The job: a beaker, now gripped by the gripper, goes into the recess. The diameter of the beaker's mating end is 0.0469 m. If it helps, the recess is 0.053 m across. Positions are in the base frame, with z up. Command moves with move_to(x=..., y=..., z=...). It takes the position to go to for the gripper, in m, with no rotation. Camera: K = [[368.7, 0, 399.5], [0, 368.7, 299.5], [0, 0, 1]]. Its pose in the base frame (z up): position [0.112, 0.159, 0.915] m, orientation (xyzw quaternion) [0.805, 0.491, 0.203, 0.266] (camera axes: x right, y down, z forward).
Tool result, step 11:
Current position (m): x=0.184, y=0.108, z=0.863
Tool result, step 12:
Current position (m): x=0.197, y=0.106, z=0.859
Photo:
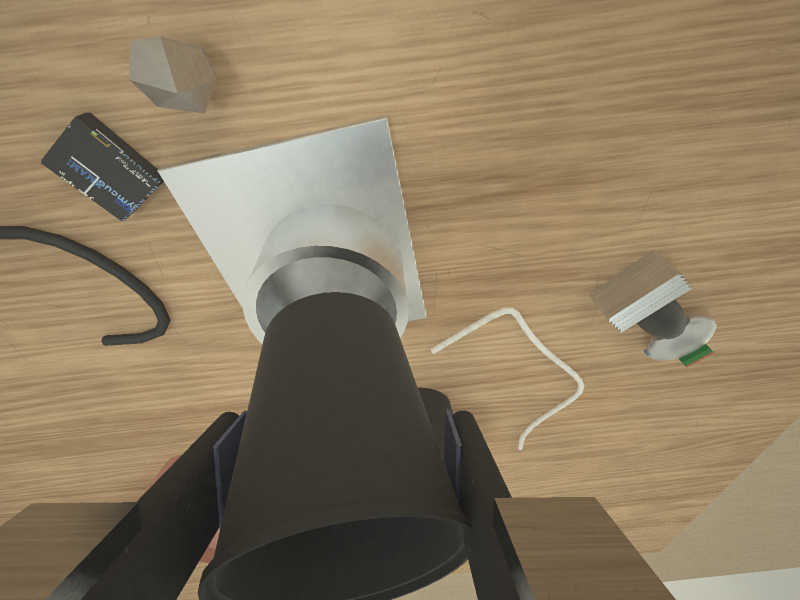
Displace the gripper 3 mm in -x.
move_to(x=0.194, y=0.106, z=0.859)
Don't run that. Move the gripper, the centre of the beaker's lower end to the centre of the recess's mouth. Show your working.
Now at x=0.197, y=0.106, z=0.859
Move by x=-0.003, y=-0.002, z=-0.013
x: 0.197 - 0.003 = 0.194
y: 0.106 - 0.002 = 0.104
z: 0.859 - 0.013 = 0.846
Answer: move_to(x=0.194, y=0.104, z=0.846)
